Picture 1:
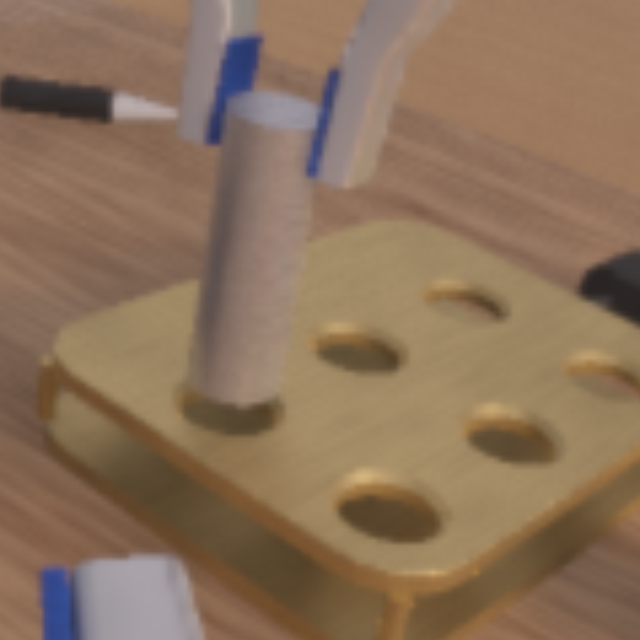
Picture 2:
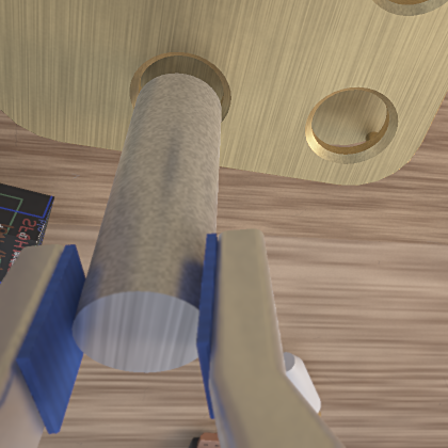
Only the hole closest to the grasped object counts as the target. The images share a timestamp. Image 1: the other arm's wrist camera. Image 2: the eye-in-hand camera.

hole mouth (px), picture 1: (228,403)
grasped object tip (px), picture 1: (233,379)
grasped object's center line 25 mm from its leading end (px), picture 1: (249,279)
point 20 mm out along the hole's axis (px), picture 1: (241,325)
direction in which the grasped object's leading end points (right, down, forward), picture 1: [-0.11, 0.87, 0.48]
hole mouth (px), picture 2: (181,97)
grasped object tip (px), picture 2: (179,110)
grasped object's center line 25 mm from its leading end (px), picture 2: (168,174)
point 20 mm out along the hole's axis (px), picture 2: (173,143)
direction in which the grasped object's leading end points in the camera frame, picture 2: [-0.07, -0.59, 0.81]
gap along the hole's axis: 6.3 mm
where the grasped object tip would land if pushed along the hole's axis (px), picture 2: (181,96)
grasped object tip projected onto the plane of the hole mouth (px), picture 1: (228,403)
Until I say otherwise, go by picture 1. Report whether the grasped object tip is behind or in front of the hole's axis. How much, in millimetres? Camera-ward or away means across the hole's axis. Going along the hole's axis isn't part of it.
0.0 mm
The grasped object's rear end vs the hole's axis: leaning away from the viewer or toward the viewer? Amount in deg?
0°
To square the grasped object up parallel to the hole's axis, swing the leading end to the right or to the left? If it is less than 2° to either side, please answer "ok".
ok
